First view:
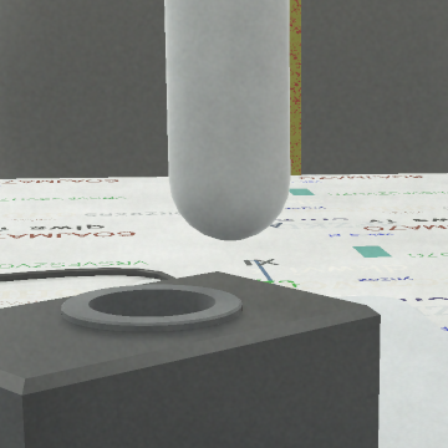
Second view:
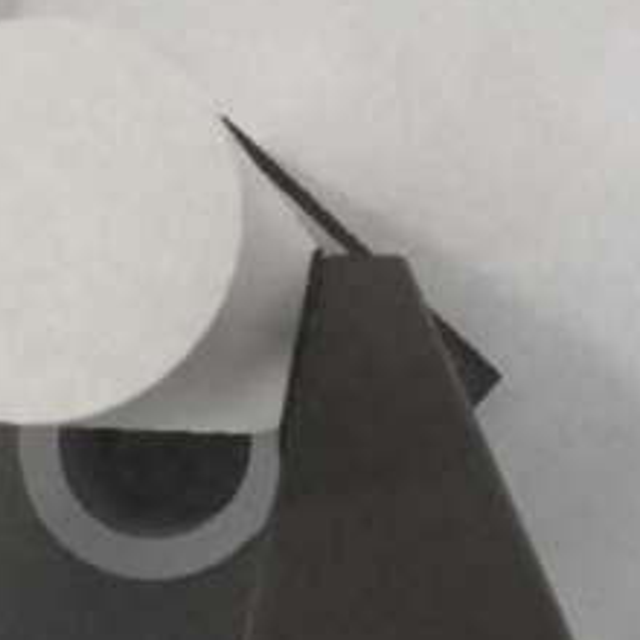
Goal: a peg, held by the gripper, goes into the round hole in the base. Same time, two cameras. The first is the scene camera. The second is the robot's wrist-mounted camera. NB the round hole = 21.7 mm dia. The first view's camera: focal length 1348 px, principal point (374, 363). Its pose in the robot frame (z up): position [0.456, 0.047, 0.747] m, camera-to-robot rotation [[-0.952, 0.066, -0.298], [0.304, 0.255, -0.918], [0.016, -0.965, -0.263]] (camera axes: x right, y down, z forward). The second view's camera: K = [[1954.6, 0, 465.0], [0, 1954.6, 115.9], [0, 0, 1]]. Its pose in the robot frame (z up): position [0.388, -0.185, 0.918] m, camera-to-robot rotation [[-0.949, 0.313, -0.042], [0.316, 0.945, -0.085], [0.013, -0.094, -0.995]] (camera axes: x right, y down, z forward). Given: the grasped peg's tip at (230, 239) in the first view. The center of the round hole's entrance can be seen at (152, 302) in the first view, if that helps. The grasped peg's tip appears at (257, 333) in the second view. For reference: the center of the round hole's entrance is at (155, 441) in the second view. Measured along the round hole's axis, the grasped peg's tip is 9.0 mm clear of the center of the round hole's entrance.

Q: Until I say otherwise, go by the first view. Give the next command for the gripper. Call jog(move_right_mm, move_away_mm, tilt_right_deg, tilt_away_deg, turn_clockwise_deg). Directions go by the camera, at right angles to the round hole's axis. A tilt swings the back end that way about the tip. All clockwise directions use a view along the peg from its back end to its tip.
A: jog(-13.8, -10.3, 0, -4, 0)
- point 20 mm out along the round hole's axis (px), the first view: (149, 186)
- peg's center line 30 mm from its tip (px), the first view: (228, 67)
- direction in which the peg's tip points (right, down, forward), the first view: [-0.01, 0.98, 0.19]
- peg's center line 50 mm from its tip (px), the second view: (194, 300)
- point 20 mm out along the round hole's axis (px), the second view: (126, 455)
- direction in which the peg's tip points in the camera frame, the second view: [0.00, 0.16, 0.99]
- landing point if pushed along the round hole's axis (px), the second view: (264, 332)
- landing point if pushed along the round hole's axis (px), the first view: (231, 288)

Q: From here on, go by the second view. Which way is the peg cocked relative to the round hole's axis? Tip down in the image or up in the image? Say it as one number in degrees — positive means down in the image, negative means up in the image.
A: 4

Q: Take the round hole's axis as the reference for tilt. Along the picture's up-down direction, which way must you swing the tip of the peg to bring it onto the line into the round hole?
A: Upward
